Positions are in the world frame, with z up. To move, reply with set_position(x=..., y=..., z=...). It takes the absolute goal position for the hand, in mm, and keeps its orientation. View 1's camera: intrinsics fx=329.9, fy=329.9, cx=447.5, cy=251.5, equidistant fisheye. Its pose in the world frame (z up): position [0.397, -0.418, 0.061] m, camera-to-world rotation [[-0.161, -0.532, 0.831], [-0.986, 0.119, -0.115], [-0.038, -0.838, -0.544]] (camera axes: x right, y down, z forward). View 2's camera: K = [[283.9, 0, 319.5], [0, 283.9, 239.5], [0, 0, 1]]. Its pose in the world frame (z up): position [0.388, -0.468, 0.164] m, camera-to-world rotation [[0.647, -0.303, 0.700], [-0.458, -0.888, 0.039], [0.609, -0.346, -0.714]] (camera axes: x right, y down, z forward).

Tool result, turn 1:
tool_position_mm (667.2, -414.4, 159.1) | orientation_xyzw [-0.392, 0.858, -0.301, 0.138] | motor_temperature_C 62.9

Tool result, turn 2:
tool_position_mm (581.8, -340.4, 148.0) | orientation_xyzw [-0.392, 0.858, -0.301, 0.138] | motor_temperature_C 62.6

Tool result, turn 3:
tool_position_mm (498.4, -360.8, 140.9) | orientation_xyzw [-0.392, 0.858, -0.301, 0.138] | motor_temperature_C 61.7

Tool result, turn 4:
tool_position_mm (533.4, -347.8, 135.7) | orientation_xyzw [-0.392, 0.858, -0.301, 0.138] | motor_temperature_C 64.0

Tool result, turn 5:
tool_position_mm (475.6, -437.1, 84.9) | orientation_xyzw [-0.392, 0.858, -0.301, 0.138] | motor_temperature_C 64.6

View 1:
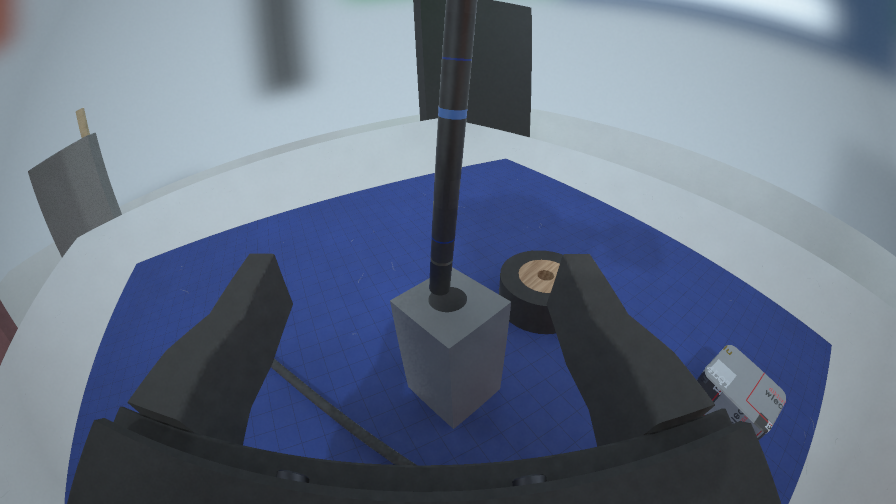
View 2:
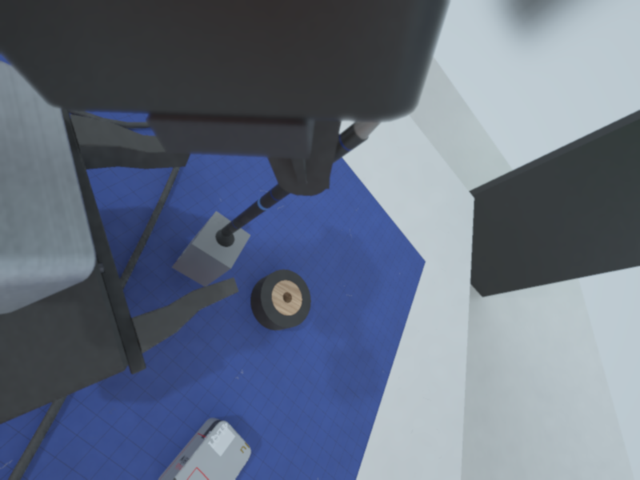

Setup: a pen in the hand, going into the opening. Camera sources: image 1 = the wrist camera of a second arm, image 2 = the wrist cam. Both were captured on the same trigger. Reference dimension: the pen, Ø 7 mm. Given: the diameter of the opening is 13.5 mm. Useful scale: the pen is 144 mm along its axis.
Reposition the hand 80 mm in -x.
set_position(x=395.6, y=-437.1, z=84.9)
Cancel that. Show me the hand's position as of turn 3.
(498.4, -360.8, 140.9)
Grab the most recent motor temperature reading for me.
64.6 C
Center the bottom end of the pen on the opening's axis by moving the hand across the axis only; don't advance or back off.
set_position(x=475.5, y=-439.8, z=84.9)
